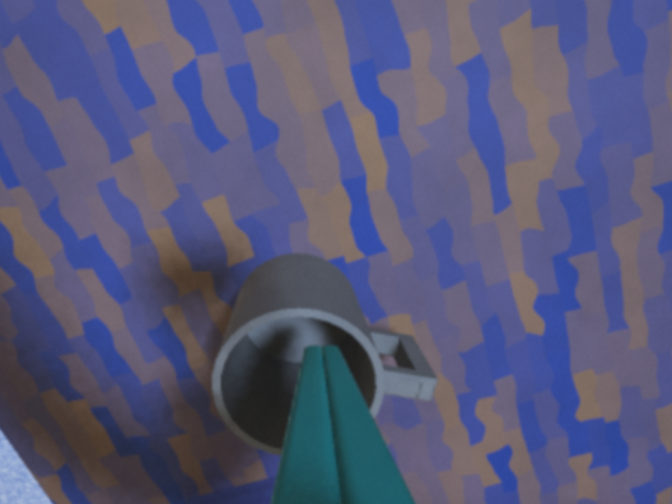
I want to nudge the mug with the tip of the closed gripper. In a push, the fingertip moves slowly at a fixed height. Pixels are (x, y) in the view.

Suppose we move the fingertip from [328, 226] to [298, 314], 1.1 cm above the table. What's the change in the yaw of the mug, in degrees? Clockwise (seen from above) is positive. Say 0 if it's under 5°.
-25

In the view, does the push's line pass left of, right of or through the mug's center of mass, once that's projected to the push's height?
Left of it

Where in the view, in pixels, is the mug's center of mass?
[309, 338]

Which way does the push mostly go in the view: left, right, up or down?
down
